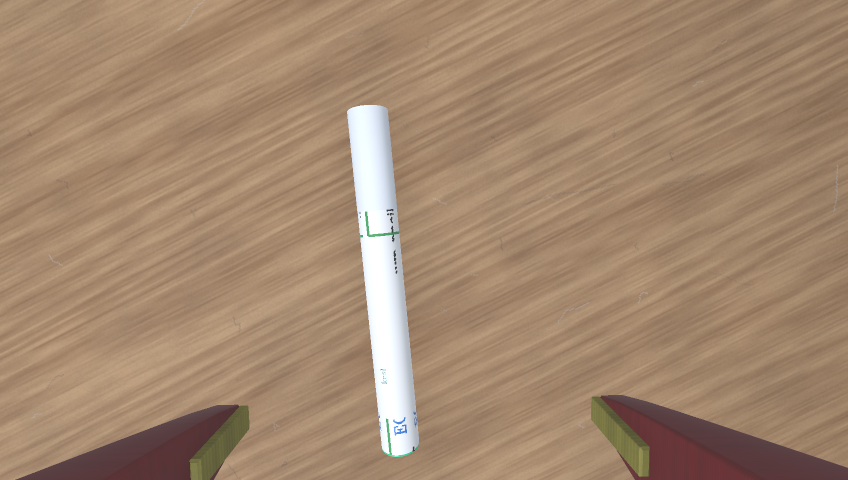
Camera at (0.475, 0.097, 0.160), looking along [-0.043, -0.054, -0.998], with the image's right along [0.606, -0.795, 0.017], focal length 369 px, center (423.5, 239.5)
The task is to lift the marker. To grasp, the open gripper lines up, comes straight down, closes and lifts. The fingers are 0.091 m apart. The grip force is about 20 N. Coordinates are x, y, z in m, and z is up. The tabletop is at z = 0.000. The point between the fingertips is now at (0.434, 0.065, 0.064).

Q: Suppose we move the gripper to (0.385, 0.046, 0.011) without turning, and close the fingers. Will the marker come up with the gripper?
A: No.

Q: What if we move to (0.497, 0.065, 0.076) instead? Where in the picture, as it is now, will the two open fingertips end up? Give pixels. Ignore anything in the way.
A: (389, 228) and (783, 221)

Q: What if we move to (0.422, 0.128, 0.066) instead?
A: (15, 311) and (376, 303)
